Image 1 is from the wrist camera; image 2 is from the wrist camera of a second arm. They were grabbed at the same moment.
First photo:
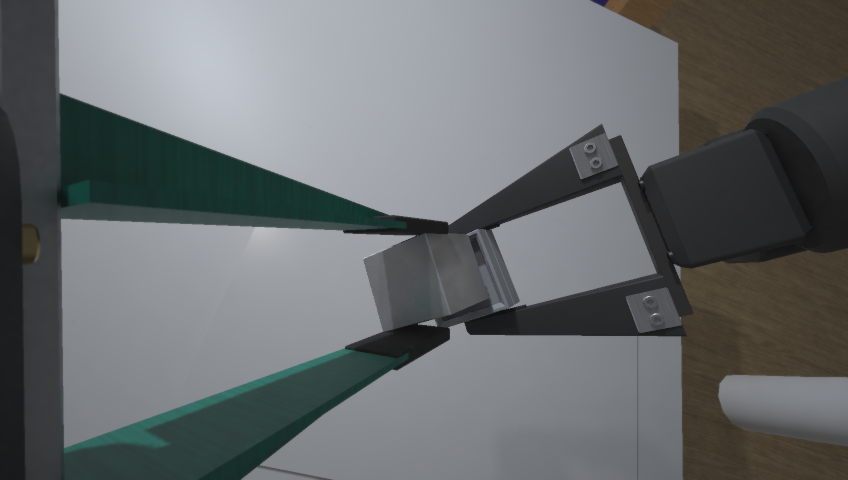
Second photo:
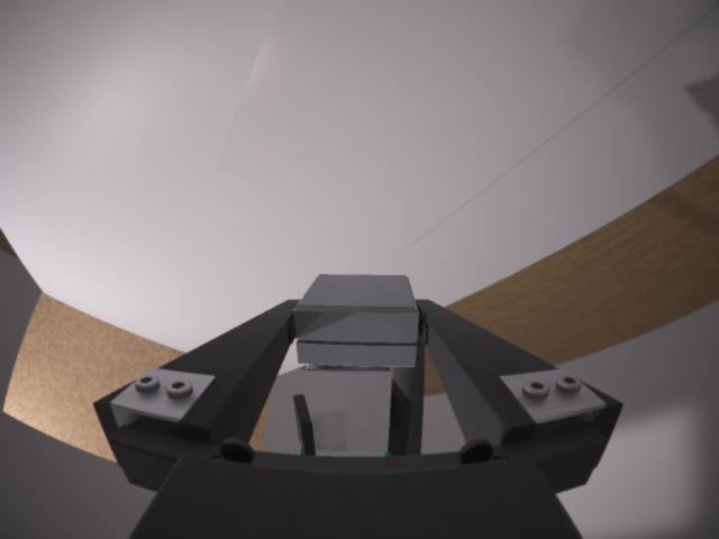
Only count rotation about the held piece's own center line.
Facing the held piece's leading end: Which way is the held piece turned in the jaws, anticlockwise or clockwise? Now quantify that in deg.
clockwise, 18°

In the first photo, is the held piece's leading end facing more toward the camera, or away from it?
away

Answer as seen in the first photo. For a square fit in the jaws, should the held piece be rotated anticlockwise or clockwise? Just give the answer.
clockwise
